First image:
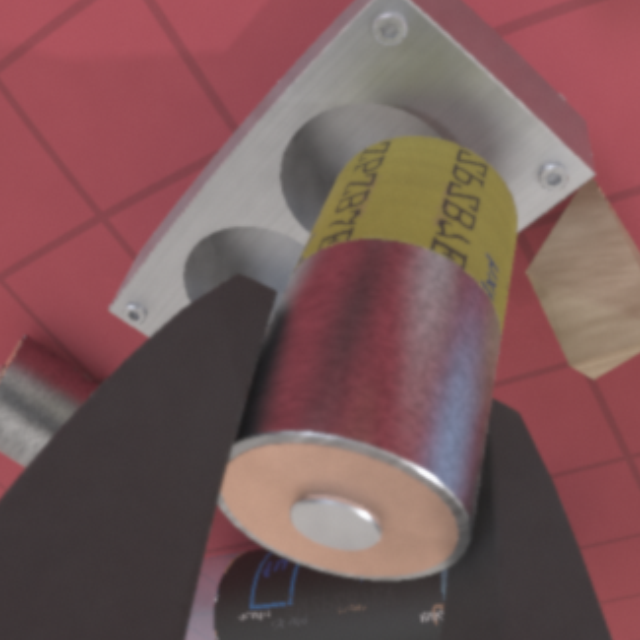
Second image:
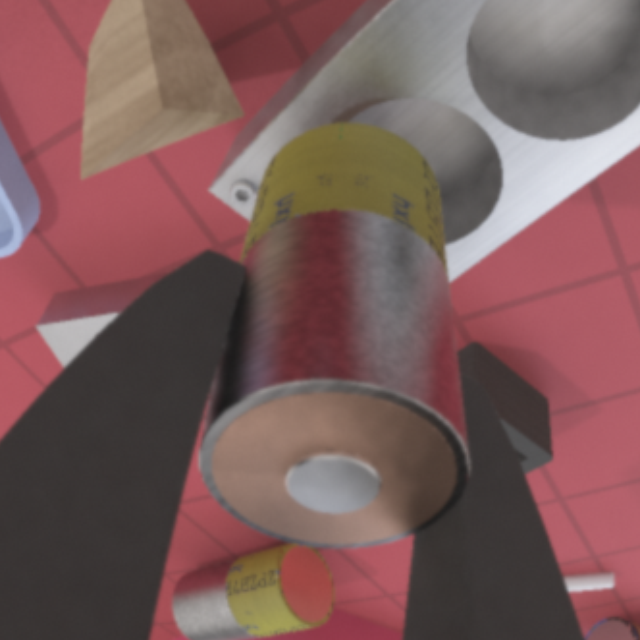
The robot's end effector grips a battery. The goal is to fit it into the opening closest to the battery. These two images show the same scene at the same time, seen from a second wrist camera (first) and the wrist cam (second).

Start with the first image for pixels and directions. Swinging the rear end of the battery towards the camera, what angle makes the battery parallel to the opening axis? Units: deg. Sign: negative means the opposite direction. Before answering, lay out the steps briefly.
If it were straight, the battery would be seen about 35° from end-on
It's seen about 38° from end-on
Its rear end leans 38 - 35 = 3° farther from the camera, so its tip points closer to the camera
So: +3

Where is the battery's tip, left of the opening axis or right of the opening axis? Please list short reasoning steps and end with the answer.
Tip at (424, 216), opening at (368, 185)
Gap along the axis ≈ 9.5 mm
Pushed straight in, it lands at (428, 187)
Its miss has a component of 59.0 px right
Scale that way ≈ 5.4 px/mm
Offset = 59.0 / 5.4 = 10.9 mm
So: Right

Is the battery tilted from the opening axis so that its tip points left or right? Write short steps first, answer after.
Tip at (424, 216)
50 mm back along its center line: (356, 446)
If it were straight, that would be at (391, 441)
The difference has a component of 33.4 px left
At about 7.78 px/mm, that's 33.4 / 7.78 = 4.3 mm
Its rear end leans asin(4.3 / 50) = 5° that way, so its tip points right
So: Right
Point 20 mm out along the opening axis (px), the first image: (351, 249)
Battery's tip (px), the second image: (349, 203)
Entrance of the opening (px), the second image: (414, 178)
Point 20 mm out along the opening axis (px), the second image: (406, 241)
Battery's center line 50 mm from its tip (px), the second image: (336, 410)
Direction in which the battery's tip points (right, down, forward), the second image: [-0.10, -0.67, 0.74]
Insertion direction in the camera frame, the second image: [0.00, -0.70, 0.72]
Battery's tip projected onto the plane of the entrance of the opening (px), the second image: (355, 175)

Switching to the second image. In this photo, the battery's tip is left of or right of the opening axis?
Left

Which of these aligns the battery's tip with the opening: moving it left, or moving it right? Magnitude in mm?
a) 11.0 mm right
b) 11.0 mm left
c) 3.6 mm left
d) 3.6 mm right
a
